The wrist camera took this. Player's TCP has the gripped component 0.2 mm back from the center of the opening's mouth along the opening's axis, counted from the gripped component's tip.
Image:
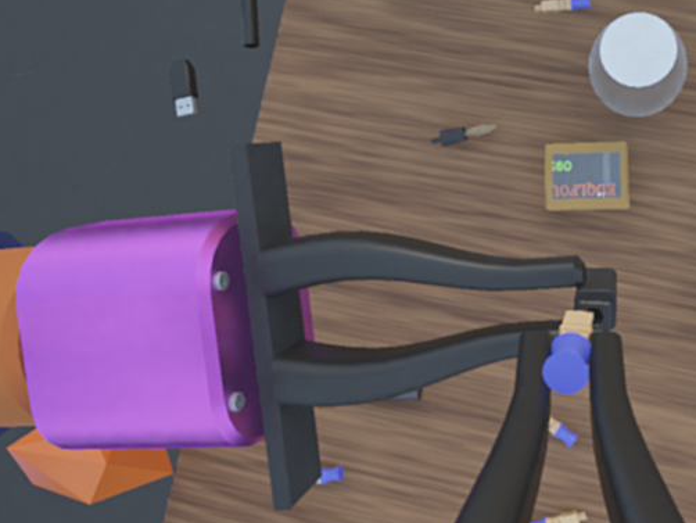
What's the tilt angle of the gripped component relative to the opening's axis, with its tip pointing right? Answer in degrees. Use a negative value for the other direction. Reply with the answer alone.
2
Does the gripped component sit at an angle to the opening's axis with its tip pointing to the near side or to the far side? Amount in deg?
0°
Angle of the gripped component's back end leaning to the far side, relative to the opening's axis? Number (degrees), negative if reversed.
0
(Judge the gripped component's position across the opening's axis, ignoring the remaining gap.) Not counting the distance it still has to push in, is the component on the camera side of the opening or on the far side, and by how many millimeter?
On the far side, 0.8 mm.
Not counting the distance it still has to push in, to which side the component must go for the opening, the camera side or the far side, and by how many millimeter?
To the camera side, 0.8 mm.
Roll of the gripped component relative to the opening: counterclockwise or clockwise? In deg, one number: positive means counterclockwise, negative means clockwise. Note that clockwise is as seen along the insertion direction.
-3
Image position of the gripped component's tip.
(580, 317)
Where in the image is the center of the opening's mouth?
(594, 316)
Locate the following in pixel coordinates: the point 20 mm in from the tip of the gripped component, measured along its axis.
(573, 344)
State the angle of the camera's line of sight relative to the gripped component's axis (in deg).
18
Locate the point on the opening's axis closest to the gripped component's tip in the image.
(594, 317)
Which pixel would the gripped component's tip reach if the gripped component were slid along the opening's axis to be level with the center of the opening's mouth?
(580, 317)
